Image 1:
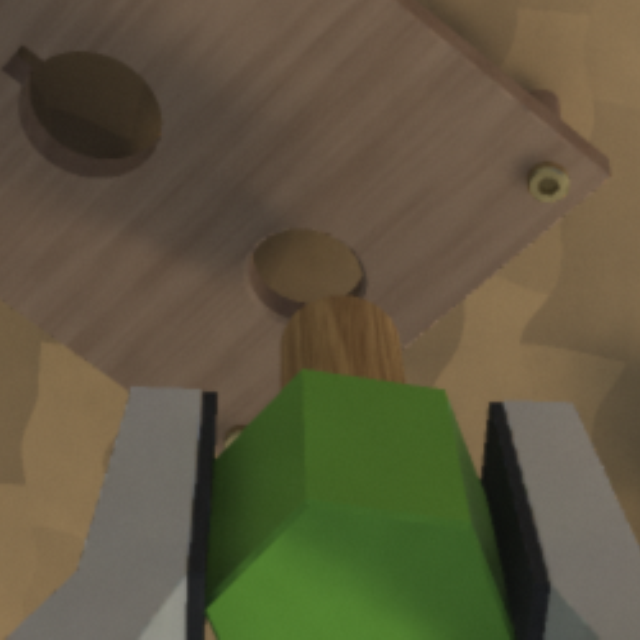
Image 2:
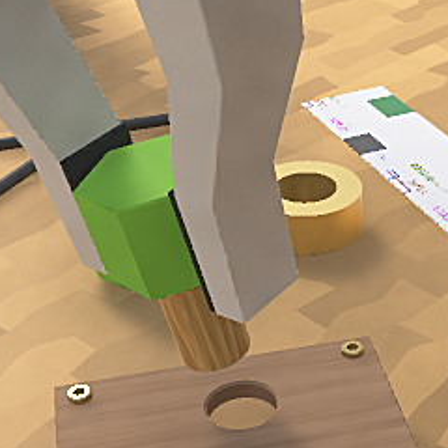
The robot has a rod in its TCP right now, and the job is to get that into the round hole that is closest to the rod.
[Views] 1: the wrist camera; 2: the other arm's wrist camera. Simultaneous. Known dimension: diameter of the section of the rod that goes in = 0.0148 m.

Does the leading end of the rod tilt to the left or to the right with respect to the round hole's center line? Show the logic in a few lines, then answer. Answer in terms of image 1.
Leading end at (340, 348)
30 mm back along its center line: (353, 519)
If it were straight, that would be at (312, 546)
The difference has a component of 35.5 px to the right
At about 9.82 px/mm, that's 35.5 / 9.82 = 3.6 mm
Its back end leans asin(3.6 / 30) = 7° that way, so its leading end points to the left
Final answer: left

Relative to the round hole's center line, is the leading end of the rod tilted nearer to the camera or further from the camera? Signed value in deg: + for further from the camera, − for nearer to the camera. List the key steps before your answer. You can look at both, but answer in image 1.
If it were straight, the rod would be seen about 41° from end-on
It's seen about 34° from end-on
Its back end leans 41 - 34 = 7° nearer to the camera, so its leading end points further from the camera
Final answer: 7
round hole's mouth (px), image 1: (304, 279)
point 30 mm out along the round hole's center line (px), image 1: (272, 449)
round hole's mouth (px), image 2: (241, 404)
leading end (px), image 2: (216, 349)
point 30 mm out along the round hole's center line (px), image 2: (229, 290)
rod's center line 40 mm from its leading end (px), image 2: (157, 188)
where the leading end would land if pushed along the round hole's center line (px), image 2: (222, 393)
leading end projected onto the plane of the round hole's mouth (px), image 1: (349, 283)
